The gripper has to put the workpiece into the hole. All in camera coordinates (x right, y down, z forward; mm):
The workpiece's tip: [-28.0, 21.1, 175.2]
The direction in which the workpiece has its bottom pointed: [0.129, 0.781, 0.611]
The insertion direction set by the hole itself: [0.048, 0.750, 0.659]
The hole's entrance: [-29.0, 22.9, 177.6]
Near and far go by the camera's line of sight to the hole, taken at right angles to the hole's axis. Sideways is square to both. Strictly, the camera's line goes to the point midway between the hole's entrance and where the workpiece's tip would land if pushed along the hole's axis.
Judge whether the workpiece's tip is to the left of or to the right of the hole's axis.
right

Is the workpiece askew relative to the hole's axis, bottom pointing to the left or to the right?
right

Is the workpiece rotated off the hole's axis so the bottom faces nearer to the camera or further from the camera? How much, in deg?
nearer, 4°

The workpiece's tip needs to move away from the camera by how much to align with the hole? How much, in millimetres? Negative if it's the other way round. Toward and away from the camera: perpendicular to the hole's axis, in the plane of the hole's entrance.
0.9
